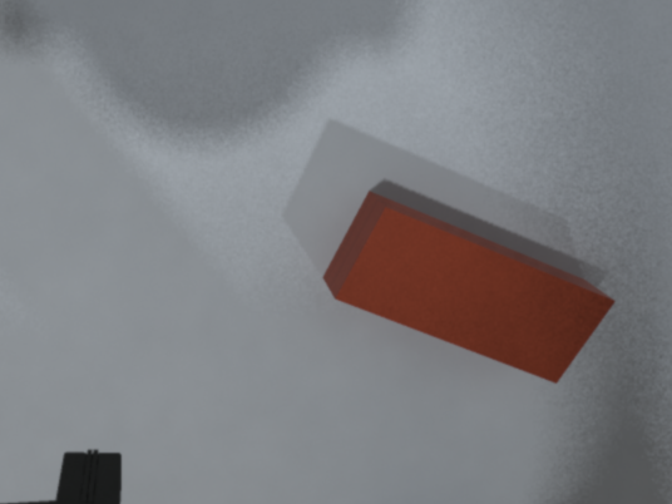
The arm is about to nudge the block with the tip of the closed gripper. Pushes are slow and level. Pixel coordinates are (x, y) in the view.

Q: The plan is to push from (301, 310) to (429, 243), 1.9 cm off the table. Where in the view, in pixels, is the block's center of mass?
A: (464, 288)

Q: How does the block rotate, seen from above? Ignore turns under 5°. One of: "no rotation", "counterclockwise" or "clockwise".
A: clockwise
